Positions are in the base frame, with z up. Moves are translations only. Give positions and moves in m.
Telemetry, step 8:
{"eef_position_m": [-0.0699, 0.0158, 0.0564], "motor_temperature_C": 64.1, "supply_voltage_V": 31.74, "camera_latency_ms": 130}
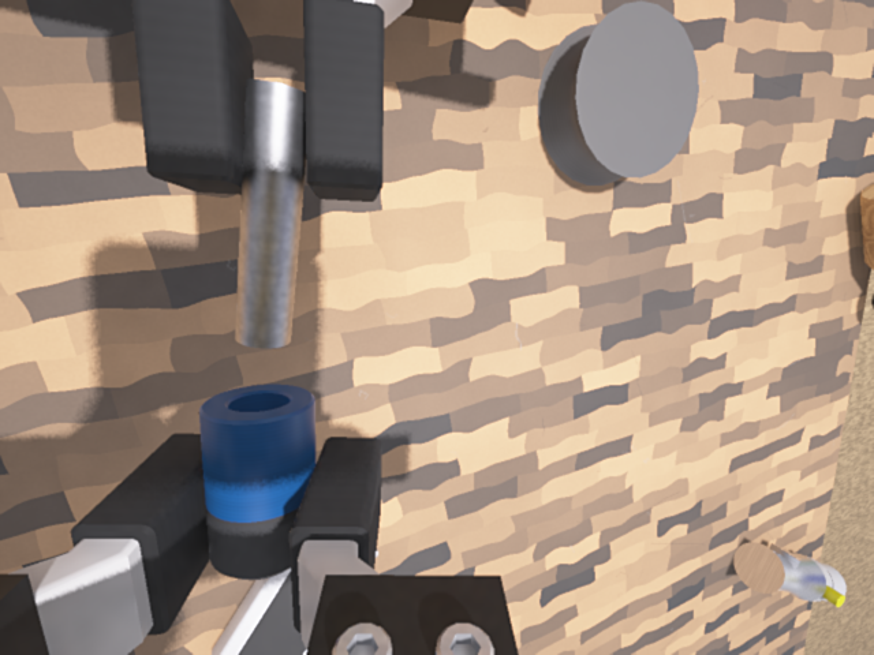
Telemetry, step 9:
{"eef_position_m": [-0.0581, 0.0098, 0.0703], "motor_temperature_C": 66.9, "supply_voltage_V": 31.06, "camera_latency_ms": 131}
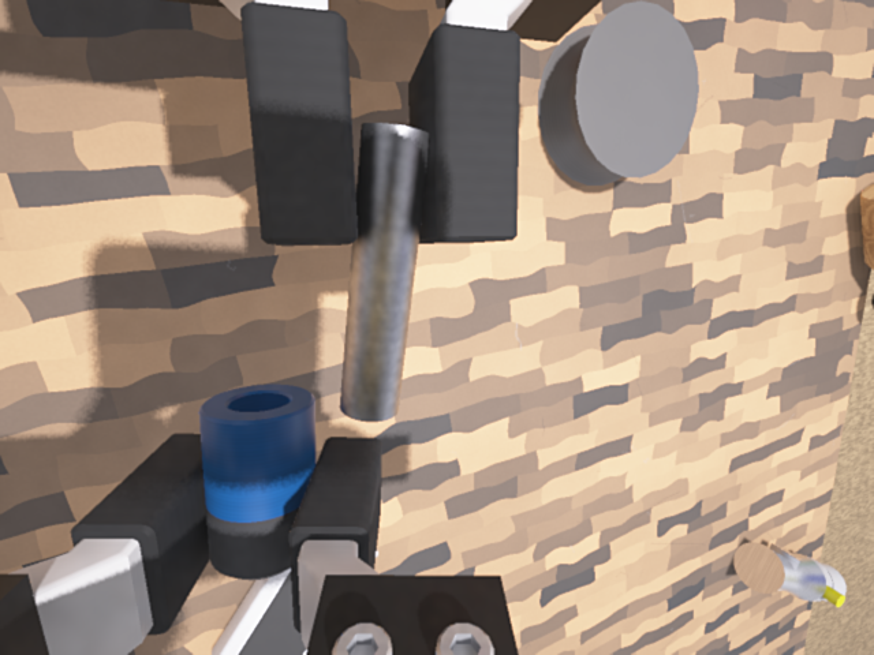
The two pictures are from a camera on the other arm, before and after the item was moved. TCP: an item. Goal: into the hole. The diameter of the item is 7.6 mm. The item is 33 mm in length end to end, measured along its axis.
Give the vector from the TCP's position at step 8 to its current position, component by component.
[0.0118, -0.0060, 0.0139]
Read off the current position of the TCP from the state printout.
[-0.0581, 0.0098, 0.0703]
